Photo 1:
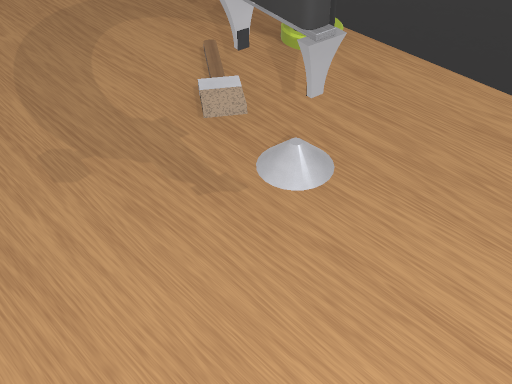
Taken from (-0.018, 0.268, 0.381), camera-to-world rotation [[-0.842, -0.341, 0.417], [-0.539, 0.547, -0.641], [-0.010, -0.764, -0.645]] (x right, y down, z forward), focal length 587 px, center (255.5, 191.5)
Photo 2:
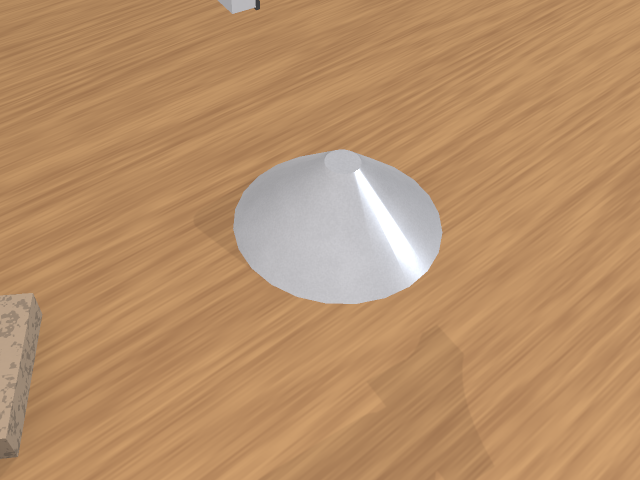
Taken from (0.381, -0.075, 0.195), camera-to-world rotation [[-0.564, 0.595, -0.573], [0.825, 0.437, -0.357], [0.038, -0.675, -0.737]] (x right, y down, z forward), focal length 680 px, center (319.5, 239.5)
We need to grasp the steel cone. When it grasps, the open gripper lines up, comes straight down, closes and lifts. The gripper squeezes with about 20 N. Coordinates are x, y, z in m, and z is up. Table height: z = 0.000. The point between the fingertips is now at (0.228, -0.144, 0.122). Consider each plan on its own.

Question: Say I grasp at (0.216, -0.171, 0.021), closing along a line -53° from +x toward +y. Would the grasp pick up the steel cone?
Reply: No

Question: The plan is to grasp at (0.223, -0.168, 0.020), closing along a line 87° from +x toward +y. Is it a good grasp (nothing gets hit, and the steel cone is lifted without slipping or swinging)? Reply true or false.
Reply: false

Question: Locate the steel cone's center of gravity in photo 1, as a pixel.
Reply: (295, 158)

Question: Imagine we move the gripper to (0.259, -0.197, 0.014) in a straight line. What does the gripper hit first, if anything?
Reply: The steel cone
